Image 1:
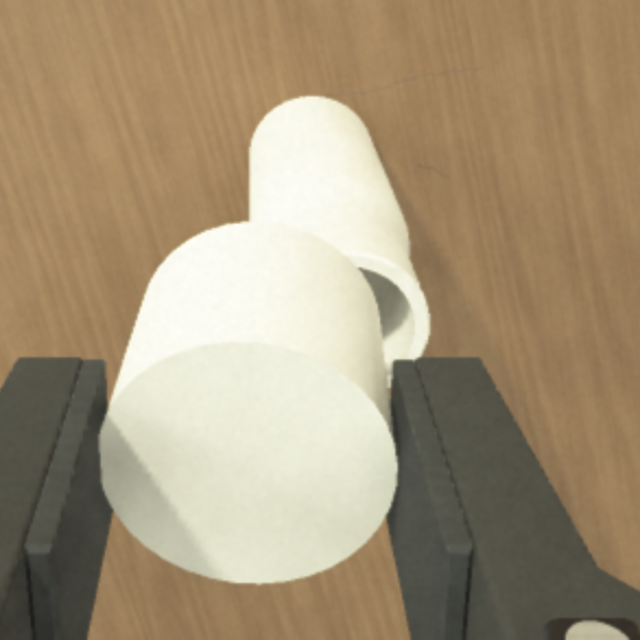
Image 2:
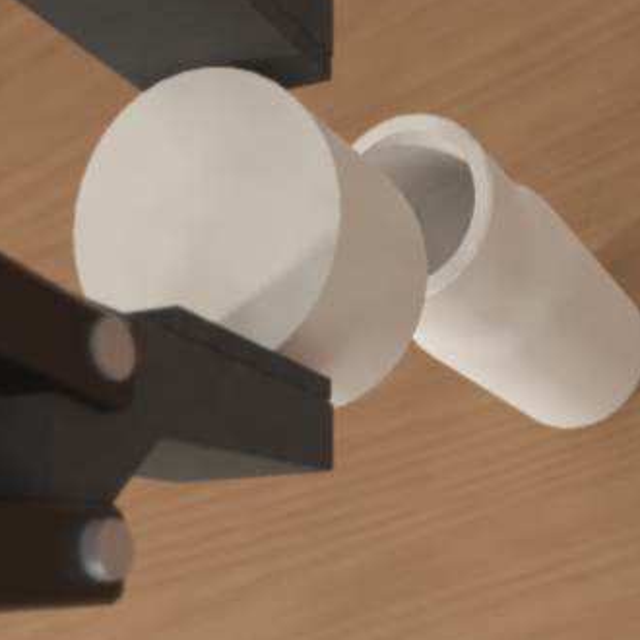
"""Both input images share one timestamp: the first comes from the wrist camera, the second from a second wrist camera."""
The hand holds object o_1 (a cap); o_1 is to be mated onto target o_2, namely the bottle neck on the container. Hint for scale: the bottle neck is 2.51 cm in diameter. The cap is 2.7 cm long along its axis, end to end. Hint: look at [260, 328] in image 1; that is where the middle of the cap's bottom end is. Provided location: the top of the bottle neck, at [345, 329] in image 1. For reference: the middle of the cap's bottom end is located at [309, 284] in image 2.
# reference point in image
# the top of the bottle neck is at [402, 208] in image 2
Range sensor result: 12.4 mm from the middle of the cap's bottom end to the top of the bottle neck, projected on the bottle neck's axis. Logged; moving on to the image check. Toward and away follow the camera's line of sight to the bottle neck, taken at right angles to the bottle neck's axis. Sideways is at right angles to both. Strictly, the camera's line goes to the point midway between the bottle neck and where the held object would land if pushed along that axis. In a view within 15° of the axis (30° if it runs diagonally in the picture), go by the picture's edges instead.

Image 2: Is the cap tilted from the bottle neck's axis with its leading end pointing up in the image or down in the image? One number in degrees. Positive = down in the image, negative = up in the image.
-1
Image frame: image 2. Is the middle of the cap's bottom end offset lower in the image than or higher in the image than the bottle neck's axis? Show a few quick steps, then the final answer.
Leading end at [309, 284], bottle neck at [402, 208]
Gap along the axis ≈ 12.4 mm
Pushed straight on, it lands at [354, 311]
Its miss has a component of 112.5 px down in the image
Scale that way ≈ 7.74 px/mm
Offset = 112.5 / 7.74 = 14.5 mm
Final answer: Lower
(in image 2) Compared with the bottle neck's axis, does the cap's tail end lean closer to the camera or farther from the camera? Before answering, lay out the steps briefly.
If it were straight, the cap would be seen about 34° from end-on
It's seen about 28° from end-on
Its tail end leans 34 - 28 = 6° closer to the camera, so its leading end points farther from the camera
Final answer: Closer
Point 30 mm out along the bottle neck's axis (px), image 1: [371, 459]
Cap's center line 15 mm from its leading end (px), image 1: [252, 400]
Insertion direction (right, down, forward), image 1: [0.00, -0.30, 0.95]
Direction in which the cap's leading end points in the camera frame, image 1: [0.07, -0.36, 0.93]
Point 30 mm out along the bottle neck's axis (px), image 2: [289, 111]
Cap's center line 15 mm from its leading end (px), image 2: [253, 253]
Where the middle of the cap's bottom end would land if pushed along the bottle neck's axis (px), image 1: [259, 285]
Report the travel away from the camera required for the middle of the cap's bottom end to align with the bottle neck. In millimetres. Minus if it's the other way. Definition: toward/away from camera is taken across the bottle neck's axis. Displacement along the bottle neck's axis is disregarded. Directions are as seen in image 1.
8.7
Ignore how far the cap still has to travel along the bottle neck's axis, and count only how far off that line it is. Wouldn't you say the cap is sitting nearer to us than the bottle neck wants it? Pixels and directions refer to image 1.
Yes
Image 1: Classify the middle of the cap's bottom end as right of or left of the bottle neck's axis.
Left
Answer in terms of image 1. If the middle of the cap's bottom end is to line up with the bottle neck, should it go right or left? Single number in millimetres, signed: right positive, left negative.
11.9
